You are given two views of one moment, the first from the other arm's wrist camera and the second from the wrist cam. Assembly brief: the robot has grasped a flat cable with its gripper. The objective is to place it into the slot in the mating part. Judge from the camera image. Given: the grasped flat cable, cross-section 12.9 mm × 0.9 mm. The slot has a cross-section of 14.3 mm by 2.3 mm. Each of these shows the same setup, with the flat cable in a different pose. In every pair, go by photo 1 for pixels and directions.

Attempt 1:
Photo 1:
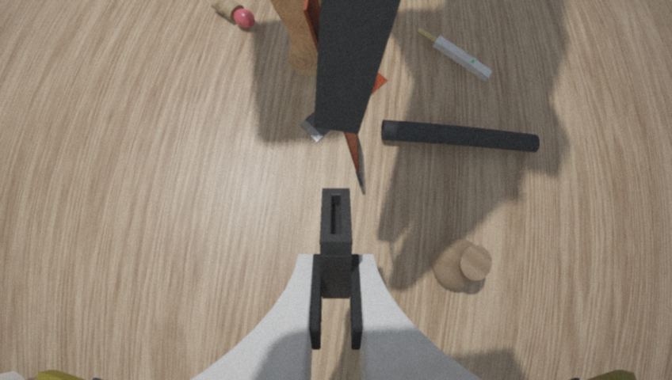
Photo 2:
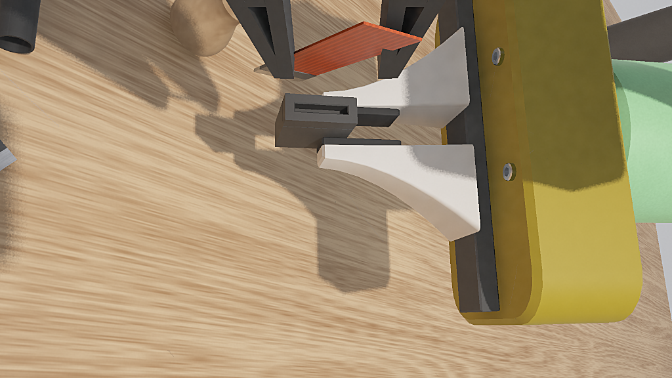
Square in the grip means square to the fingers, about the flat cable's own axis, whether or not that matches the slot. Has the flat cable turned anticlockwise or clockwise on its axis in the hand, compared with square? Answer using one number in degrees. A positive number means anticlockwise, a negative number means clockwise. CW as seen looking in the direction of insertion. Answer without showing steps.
-6.4

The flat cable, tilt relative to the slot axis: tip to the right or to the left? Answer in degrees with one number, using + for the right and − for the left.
12.3

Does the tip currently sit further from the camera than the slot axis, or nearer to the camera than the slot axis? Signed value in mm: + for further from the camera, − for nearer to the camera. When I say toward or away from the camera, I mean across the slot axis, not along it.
13
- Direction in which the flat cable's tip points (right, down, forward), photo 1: [0.23, 0.54, 0.81]

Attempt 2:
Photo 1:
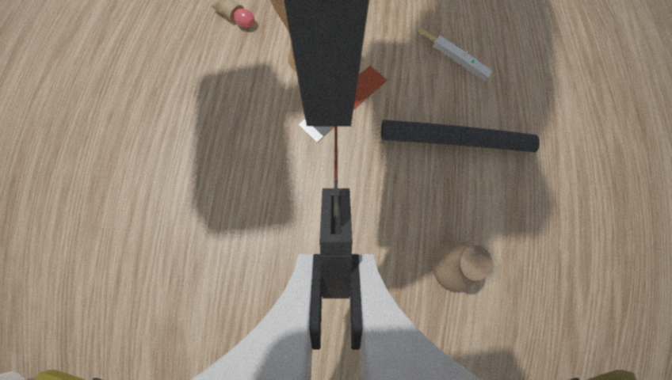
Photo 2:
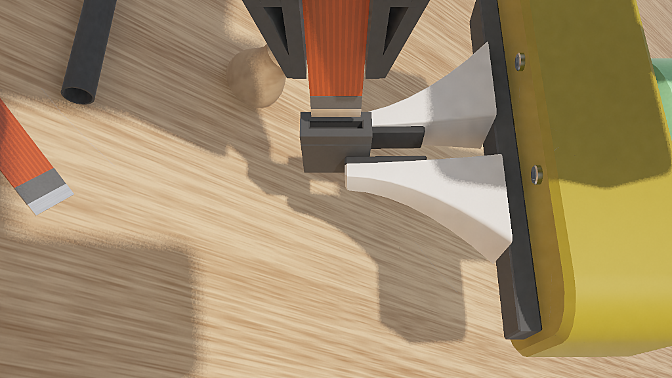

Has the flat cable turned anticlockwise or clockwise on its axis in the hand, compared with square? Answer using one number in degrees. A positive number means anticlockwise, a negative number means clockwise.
0.0

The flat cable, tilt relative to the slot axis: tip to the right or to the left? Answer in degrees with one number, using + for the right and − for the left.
0.0

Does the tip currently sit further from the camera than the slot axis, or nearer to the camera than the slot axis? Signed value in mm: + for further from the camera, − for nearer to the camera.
0
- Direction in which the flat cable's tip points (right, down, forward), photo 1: [0.00, 0.78, 0.63]
